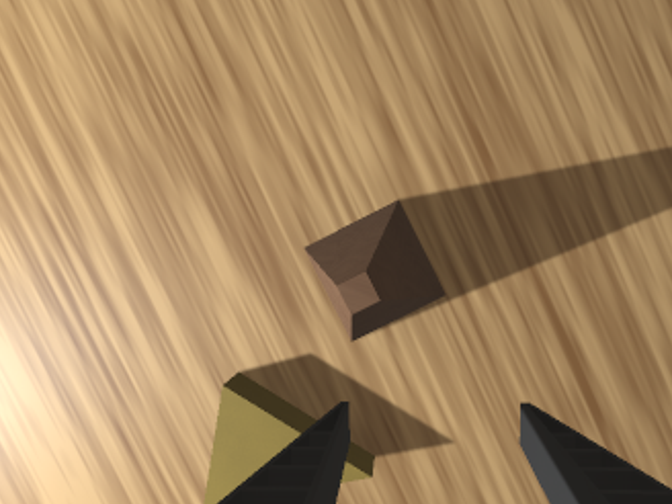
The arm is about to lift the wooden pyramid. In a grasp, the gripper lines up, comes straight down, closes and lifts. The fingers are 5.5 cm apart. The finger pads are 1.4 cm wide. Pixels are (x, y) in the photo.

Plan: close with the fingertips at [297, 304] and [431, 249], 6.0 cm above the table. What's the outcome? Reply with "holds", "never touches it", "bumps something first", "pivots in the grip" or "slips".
holds
